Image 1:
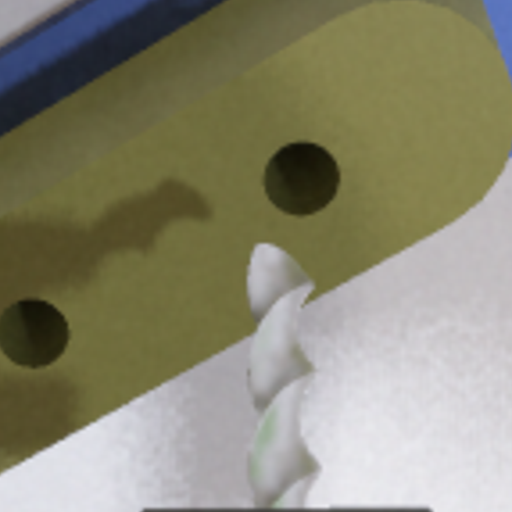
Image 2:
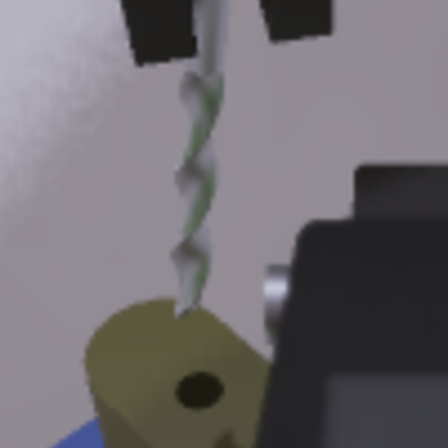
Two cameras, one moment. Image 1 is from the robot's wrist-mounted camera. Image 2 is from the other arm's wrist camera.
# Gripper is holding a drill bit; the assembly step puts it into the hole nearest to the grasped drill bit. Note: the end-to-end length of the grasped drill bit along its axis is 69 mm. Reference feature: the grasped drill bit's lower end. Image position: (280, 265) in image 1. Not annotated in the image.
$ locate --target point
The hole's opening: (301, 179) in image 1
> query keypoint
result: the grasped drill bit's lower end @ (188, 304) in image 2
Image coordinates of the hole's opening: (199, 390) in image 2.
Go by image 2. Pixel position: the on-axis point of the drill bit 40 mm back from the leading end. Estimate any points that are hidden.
(203, 50)
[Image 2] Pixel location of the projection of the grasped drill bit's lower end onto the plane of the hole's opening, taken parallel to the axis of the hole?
(205, 403)
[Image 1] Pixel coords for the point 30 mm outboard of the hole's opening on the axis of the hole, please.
(314, 309)
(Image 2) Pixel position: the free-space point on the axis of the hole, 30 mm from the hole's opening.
(172, 232)
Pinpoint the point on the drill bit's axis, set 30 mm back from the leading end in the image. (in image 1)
(285, 479)
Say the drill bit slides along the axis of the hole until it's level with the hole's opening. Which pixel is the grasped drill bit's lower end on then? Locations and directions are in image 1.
(274, 184)
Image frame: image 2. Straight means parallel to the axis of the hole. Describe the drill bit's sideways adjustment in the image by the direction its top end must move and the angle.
Left, 9°
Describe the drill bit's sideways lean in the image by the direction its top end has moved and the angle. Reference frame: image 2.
Right, 9°
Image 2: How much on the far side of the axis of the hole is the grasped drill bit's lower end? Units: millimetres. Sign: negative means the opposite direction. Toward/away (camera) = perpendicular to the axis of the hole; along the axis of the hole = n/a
-2
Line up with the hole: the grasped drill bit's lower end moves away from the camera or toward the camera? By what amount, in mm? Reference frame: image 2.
away, 2 mm
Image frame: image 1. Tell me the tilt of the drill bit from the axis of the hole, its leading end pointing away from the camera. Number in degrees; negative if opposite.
-8
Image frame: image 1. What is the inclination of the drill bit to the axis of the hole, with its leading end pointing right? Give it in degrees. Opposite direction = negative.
1
